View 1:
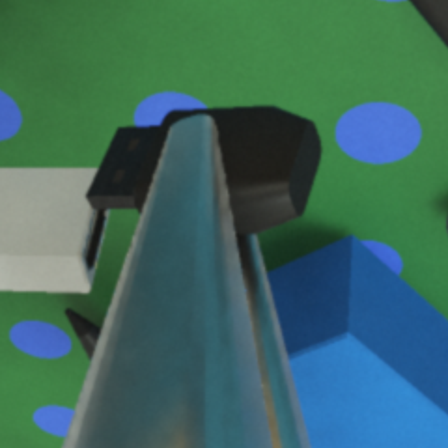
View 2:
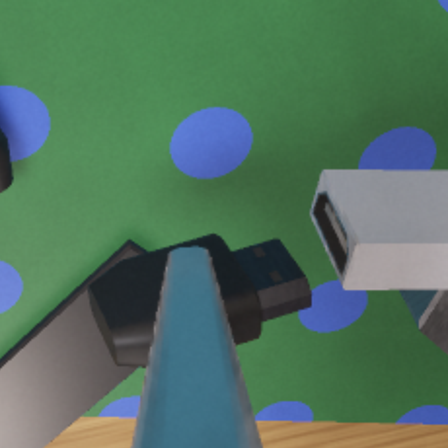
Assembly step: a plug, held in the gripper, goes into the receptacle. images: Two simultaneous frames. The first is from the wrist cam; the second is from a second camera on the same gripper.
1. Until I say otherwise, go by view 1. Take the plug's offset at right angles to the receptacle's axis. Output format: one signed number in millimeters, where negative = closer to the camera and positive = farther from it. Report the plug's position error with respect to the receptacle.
-5

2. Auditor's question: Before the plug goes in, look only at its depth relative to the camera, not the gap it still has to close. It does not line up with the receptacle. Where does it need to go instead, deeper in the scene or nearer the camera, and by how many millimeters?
Deeper in the scene, 5 mm

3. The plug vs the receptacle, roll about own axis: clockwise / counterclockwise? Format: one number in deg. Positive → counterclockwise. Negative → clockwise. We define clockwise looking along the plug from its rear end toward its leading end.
1

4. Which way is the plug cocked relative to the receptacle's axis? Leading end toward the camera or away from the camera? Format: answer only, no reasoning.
away

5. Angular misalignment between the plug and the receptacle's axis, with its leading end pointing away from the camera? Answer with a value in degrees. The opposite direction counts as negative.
16
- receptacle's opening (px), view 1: (96, 229)
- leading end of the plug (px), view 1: (106, 171)
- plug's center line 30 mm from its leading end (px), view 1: (299, 168)
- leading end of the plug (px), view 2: (292, 267)
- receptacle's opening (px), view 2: (331, 228)
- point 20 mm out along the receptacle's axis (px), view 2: (198, 227)
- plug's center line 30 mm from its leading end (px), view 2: (108, 323)
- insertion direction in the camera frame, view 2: [0.98, -0.02, 0.19]
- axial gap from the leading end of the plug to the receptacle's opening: 3 mm
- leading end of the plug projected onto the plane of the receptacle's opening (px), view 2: (310, 267)
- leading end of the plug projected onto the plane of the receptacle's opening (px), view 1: (87, 171)
